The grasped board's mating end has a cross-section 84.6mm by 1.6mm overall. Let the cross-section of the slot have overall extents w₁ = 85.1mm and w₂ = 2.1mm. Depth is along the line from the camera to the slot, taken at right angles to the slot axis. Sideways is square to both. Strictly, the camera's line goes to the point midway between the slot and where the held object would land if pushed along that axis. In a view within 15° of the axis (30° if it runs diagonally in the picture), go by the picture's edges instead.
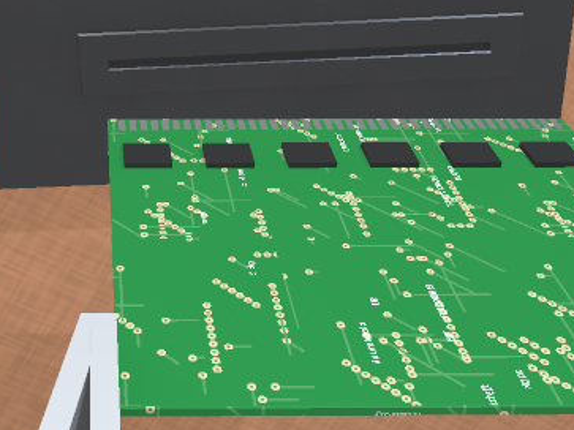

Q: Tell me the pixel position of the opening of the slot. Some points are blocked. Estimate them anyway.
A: (299, 56)
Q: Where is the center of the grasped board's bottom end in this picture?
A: (334, 122)
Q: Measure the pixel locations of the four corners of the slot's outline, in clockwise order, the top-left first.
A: (115, 60), (484, 43), (483, 51), (116, 69)
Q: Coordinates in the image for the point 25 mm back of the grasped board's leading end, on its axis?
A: (371, 201)
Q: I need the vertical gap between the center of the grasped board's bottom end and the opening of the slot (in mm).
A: 36.0
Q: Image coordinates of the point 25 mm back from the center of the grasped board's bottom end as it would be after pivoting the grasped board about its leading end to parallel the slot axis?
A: (371, 194)
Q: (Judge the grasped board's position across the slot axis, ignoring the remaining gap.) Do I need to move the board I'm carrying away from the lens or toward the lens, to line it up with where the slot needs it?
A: I need to move it away from the lens.
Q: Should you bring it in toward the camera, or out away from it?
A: Out away from it
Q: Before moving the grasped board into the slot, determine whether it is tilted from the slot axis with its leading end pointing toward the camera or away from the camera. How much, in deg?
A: 2.7° toward
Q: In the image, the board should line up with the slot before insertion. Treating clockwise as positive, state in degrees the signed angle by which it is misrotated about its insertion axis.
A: +3.0°
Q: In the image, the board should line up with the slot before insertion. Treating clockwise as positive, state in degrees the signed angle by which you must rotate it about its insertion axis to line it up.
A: -3.0°
